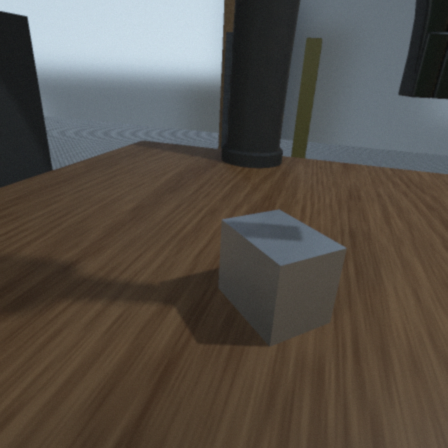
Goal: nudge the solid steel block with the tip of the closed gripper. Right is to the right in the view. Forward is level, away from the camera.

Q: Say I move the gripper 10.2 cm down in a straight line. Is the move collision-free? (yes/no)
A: yes
